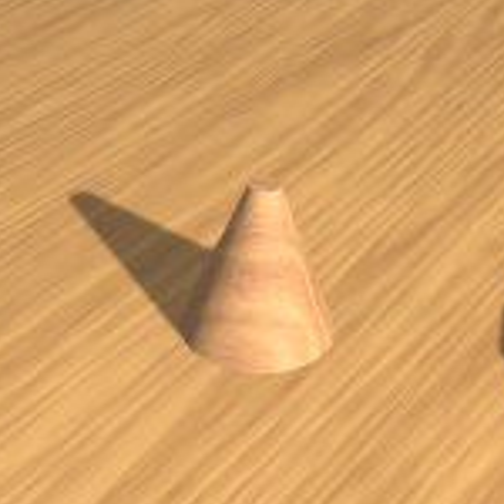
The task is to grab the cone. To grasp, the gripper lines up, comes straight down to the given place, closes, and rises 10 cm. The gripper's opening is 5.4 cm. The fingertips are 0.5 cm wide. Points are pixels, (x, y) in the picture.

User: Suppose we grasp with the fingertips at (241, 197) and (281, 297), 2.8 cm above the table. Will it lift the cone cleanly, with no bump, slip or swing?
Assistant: Yes.
